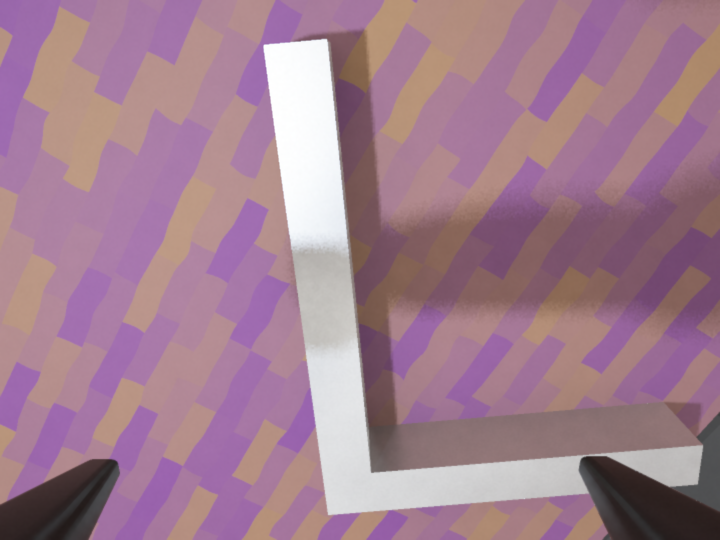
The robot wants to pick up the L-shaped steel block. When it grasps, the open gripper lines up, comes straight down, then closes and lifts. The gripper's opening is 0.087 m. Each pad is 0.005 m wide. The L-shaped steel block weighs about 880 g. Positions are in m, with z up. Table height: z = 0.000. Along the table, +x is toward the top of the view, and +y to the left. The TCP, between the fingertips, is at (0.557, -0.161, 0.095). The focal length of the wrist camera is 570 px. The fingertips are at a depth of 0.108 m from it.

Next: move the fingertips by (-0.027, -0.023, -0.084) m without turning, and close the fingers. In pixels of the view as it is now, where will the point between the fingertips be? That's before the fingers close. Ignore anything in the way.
(417, 367)

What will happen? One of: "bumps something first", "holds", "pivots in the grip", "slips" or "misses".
holds

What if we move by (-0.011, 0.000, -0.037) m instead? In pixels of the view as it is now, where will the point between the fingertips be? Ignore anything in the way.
(350, 406)

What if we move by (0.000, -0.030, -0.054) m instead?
(458, 336)

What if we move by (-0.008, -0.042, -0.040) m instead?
(510, 388)

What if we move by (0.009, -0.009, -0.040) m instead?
(384, 330)

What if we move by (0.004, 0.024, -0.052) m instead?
(260, 328)

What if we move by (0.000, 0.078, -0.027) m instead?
(16, 391)

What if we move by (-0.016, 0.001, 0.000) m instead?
(345, 532)
